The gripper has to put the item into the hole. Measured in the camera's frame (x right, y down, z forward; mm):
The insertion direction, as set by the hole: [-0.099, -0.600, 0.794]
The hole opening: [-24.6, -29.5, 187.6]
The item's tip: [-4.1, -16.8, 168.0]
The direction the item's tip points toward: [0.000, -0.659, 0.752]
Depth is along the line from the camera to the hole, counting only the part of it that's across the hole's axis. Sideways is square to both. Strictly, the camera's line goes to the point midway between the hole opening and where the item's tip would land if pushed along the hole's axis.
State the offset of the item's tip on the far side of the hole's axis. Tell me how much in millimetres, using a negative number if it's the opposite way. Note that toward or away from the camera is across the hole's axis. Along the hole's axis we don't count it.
-1.5
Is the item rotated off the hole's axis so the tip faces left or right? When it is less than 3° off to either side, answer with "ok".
Right
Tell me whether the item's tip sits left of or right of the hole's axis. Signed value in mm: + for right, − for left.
18.1
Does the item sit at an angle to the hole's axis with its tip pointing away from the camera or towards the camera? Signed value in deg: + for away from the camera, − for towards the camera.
-4
